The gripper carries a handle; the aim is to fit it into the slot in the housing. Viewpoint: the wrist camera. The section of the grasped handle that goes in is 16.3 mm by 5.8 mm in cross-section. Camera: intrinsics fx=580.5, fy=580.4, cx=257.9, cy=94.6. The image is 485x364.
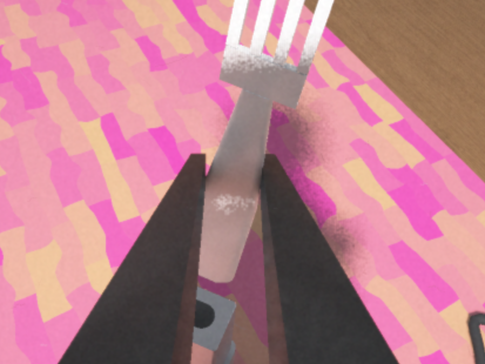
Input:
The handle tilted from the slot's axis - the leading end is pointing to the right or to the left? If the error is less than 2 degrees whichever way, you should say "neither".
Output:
left
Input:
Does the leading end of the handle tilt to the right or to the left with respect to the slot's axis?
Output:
left
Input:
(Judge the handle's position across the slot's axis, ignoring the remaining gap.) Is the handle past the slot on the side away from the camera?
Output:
No
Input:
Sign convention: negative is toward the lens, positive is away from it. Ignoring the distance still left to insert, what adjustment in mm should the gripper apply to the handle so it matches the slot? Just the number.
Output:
3
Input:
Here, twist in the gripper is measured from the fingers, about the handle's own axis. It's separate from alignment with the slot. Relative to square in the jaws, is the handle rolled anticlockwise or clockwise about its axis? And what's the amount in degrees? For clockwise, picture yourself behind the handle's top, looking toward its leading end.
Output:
clockwise, 20.4 degrees
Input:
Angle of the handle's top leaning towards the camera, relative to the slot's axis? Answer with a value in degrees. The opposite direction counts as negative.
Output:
1.3
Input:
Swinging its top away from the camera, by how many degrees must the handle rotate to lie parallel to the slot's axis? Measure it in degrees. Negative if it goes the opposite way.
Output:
1.3
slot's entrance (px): (188, 309)
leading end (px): (208, 273)
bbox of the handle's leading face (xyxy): [194, 264, 222, 282]
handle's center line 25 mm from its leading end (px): (219, 231)
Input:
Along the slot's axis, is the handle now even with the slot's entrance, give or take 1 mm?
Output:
no
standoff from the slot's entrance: 30 mm
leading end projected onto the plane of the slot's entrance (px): (205, 318)
